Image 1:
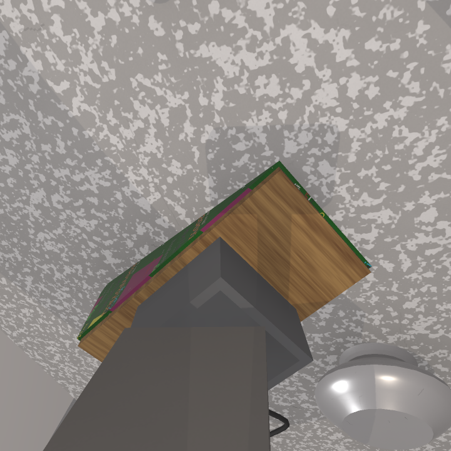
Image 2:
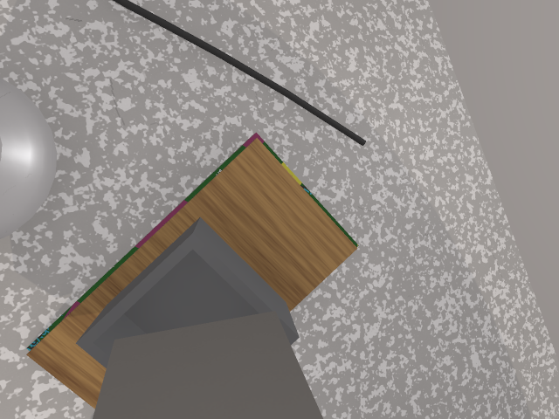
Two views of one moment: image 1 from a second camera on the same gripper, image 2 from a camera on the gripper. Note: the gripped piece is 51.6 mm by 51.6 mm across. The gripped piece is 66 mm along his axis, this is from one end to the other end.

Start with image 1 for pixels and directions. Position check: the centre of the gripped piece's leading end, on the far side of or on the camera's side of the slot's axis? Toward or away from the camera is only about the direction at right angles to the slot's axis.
Camera's side
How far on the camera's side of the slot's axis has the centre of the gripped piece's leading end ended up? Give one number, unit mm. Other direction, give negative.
7
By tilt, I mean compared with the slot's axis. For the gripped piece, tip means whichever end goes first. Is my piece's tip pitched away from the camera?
Yes.
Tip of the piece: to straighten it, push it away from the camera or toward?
Toward
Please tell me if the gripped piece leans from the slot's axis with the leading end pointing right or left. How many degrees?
Right, 7.0°
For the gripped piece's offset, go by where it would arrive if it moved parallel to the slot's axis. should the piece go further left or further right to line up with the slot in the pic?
further right
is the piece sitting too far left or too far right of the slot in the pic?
too far left
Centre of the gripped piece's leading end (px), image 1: (200,385)
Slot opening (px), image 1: (217,359)
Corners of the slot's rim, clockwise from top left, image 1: (134,358), (220,290), (299,360), (215,416)
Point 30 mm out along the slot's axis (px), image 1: (217,422)
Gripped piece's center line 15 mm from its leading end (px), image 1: (192,417)
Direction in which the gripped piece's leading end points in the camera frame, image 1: [0.09, -0.28, 0.96]
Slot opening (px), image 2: (192,340)
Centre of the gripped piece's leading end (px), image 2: (206,387)
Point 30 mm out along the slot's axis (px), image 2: (182,386)
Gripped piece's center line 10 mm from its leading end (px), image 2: (208,410)
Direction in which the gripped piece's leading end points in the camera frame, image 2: [-0.25, -0.28, 0.93]
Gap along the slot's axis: 20 mm
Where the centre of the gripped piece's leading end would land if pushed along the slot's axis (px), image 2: (209,356)
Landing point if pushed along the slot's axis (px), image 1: (202,347)
